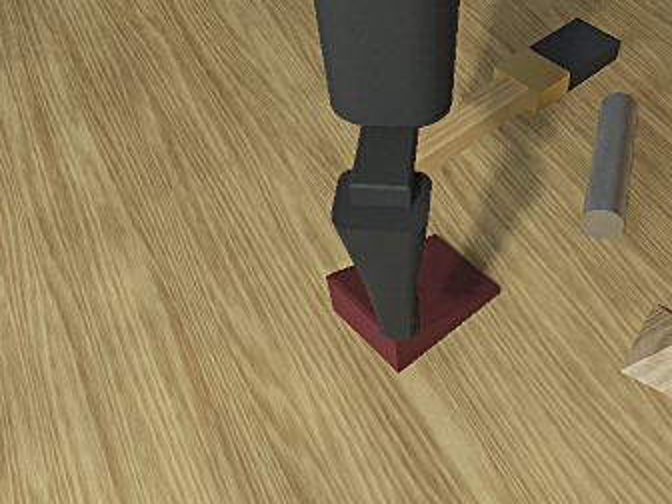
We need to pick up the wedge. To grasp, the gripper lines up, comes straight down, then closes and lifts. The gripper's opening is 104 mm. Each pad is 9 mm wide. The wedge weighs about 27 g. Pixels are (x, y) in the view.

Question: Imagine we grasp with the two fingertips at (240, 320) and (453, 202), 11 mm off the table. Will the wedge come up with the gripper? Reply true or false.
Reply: false
